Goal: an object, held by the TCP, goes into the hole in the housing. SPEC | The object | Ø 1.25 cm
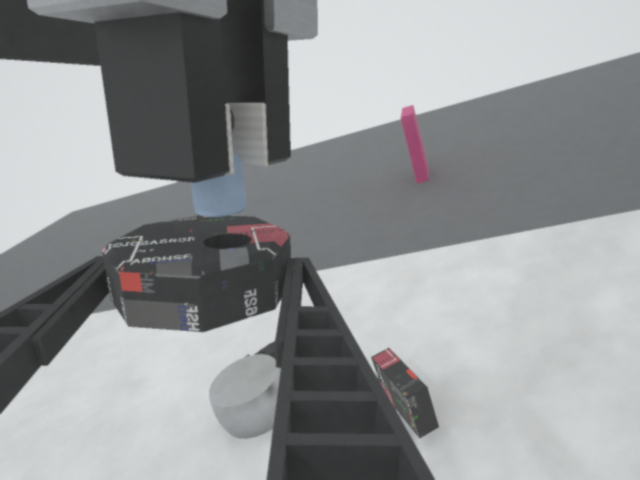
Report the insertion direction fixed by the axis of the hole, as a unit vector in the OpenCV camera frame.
[0.02, 0.95, 0.31]
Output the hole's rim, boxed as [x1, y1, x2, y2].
[202, 233, 252, 248]
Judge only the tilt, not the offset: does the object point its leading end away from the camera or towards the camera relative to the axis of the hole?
Away
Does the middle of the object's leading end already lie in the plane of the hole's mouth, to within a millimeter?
No
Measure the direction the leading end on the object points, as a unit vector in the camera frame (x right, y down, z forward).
[0.05, 0.93, 0.36]
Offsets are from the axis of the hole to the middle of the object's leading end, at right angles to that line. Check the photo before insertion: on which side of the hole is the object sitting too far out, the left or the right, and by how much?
The left, 1 mm
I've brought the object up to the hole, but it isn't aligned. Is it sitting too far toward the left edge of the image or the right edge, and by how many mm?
The left edge, 1 mm
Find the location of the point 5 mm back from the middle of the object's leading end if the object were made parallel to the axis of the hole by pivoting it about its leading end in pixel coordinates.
[219, 189]
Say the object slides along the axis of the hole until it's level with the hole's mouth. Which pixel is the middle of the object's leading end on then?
[224, 249]
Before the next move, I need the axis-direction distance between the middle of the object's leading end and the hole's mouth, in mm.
10
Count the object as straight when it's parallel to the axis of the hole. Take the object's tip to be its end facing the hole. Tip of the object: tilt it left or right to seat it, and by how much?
Left by 2°
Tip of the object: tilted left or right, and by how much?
Right by 2°
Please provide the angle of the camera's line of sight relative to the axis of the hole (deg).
72
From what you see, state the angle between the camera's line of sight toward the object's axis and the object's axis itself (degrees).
73
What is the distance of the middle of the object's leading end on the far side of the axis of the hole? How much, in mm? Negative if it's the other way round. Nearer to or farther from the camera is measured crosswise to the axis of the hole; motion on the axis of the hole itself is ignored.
-7
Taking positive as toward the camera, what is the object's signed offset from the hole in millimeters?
+7 mm
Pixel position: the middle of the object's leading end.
[221, 209]
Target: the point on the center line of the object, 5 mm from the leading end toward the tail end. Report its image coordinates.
[218, 189]
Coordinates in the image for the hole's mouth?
[227, 240]
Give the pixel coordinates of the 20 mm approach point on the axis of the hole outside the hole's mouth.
[221, 165]
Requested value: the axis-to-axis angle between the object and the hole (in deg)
4
